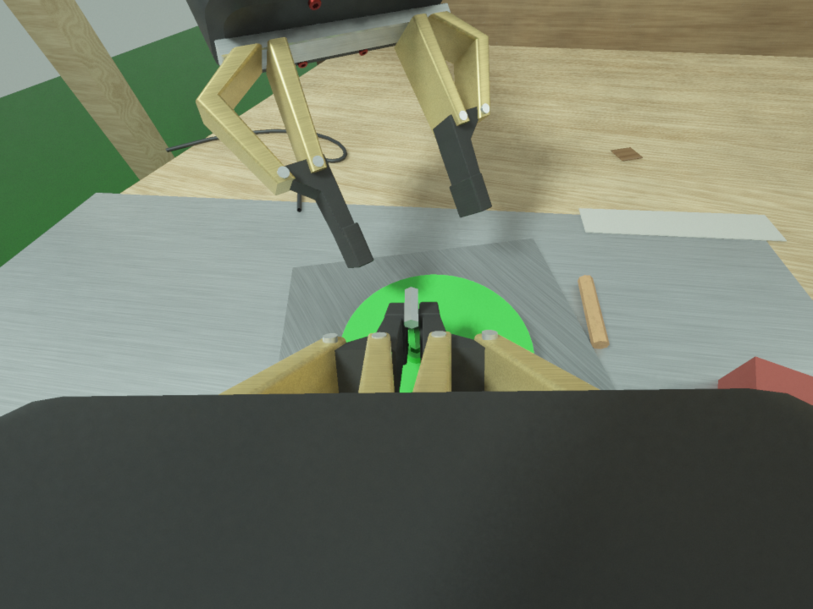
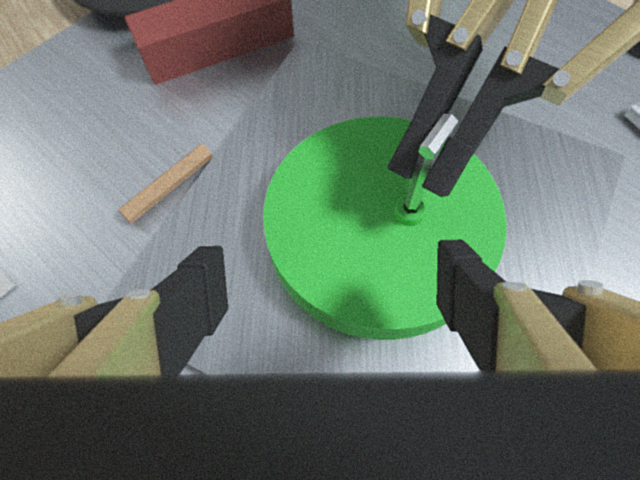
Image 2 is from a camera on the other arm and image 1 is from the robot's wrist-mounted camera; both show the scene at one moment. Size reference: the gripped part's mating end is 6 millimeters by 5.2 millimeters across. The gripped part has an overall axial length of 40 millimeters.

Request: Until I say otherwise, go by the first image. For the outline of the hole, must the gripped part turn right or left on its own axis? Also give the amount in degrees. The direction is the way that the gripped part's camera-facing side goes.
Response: right, 7°

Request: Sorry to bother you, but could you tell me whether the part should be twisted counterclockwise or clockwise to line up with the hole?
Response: Counterclockwise
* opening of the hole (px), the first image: [416, 347]
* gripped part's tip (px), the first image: [415, 344]
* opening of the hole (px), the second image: [410, 207]

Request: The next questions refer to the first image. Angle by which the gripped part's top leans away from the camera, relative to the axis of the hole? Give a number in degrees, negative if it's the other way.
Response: 0
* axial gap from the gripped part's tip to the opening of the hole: 3 mm

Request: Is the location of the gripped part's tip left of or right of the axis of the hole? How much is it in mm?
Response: 0 mm
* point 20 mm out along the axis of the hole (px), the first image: [414, 324]
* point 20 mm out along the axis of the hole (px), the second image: [419, 179]
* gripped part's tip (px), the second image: [412, 203]
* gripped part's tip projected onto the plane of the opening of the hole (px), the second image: [410, 207]
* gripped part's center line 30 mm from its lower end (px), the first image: [412, 307]
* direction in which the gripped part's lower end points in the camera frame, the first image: [0.07, 0.62, 0.78]
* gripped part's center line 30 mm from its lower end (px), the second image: [427, 158]
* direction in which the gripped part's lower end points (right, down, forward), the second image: [0.01, 0.44, 0.90]

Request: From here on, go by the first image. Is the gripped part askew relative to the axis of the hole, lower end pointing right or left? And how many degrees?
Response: right, 1°

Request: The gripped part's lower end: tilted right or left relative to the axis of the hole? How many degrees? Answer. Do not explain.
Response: right, 1°
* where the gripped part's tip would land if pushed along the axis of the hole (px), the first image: [416, 347]
